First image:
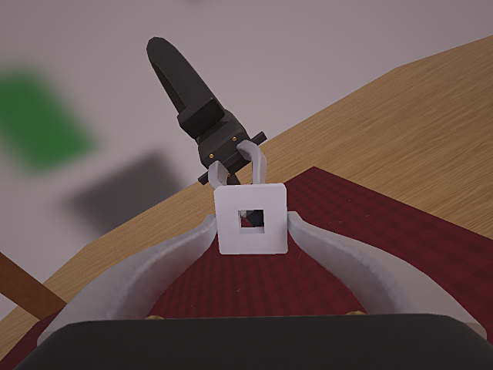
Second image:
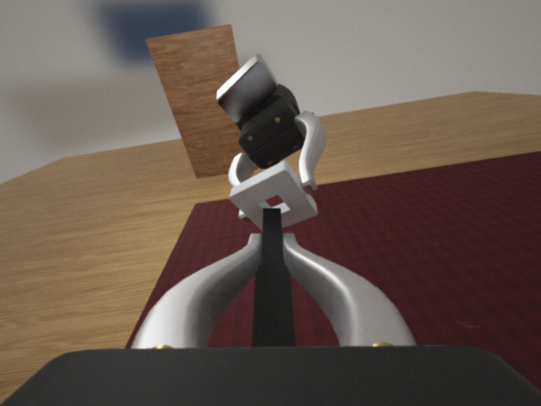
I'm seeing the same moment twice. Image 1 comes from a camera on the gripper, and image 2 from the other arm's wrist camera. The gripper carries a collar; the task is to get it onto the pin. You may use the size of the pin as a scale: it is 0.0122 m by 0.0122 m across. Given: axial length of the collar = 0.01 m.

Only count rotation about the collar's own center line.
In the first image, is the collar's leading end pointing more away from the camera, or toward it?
Away

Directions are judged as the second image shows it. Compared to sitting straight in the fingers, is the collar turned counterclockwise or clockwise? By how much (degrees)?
1.0 degrees clockwise

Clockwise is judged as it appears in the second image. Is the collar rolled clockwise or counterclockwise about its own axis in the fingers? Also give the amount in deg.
1.0 degrees clockwise

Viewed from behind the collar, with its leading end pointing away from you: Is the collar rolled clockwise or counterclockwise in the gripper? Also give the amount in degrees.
1.0 degrees counterclockwise
